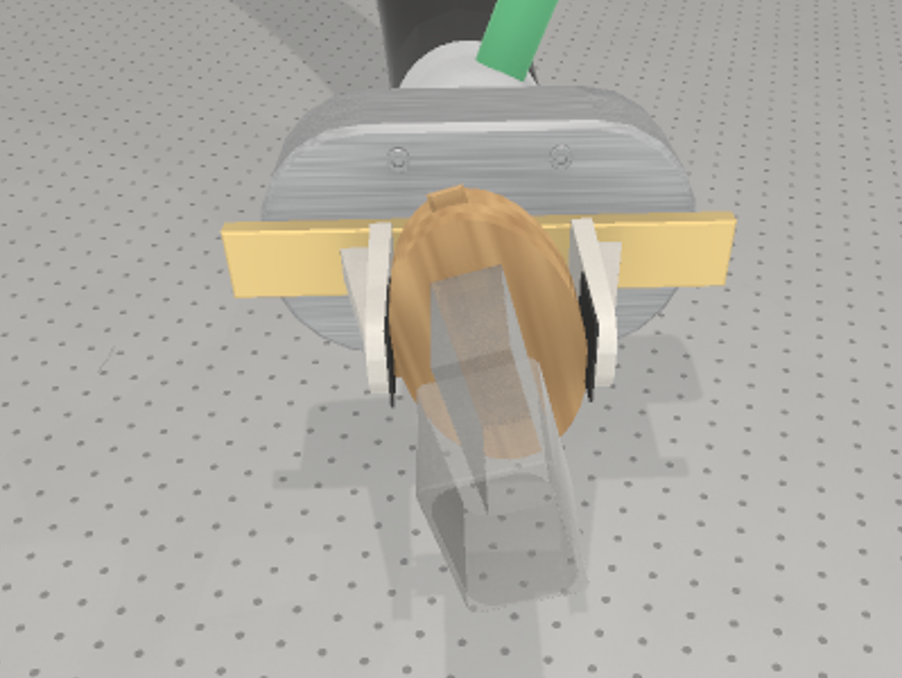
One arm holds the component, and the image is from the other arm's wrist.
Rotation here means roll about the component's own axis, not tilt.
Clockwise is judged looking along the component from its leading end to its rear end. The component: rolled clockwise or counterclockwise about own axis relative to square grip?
counterclockwise
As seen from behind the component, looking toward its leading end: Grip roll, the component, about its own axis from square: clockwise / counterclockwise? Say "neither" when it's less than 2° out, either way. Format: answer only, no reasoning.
clockwise
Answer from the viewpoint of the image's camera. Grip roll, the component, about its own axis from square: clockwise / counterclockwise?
counterclockwise
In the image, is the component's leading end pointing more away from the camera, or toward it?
toward
